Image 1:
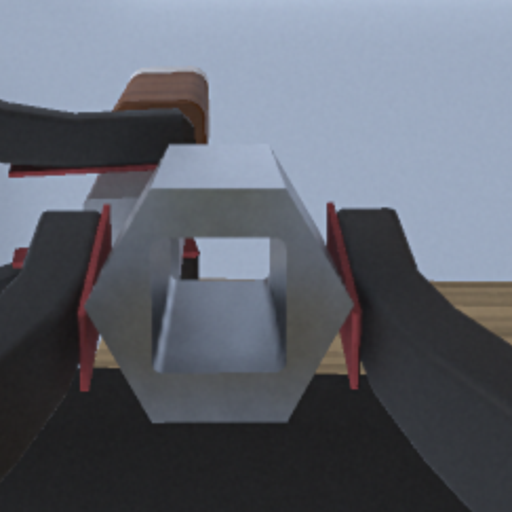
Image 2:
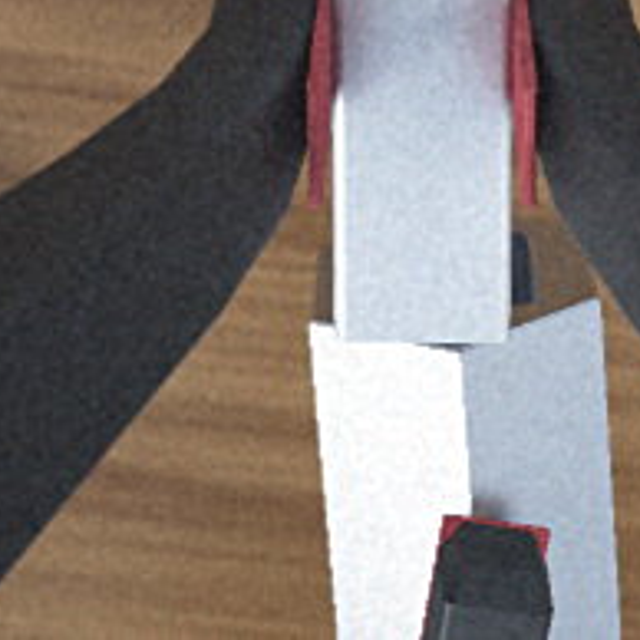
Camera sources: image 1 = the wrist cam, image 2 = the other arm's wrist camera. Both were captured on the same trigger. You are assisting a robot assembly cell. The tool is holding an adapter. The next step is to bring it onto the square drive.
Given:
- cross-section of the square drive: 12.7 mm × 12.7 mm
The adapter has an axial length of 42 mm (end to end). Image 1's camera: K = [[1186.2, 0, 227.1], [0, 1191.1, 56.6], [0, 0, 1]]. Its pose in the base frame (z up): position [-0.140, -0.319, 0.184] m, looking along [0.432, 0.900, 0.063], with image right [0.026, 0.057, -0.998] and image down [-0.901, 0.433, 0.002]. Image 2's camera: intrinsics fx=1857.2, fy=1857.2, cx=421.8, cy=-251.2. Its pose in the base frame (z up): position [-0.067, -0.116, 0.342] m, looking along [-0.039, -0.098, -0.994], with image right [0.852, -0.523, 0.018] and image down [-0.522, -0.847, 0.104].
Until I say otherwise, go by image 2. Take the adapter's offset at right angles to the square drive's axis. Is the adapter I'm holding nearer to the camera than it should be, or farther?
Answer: It's farther than it should be.
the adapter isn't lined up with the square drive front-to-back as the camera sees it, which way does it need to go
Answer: forward, toward the camera
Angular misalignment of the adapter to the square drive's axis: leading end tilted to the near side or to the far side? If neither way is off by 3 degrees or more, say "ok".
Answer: ok
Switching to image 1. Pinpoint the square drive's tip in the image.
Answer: (131, 244)
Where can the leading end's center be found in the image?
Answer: (219, 230)
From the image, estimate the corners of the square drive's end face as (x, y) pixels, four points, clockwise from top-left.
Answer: (82, 199), (177, 196), (180, 289), (86, 291)
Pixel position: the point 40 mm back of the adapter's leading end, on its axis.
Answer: (218, 301)
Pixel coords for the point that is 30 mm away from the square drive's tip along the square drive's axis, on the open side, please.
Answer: (112, 315)
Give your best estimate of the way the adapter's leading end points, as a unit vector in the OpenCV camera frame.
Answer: [0.00, -0.03, 1.00]
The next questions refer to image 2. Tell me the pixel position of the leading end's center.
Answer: (452, 272)
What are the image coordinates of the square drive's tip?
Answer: (422, 301)
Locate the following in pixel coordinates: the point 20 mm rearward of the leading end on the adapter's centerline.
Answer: (469, 496)
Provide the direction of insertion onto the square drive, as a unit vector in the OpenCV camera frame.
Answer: [0.00, -0.98, -0.17]
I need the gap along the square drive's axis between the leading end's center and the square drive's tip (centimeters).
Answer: 0.35 cm
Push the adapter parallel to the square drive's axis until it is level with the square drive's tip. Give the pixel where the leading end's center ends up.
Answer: (452, 232)
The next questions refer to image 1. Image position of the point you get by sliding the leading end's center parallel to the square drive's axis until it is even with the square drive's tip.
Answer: (219, 224)
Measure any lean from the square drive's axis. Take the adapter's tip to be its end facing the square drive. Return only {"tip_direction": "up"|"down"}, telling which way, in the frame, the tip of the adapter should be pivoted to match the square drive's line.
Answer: {"tip_direction": "up"}
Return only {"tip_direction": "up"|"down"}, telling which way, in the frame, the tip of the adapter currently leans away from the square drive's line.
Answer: {"tip_direction": "down"}
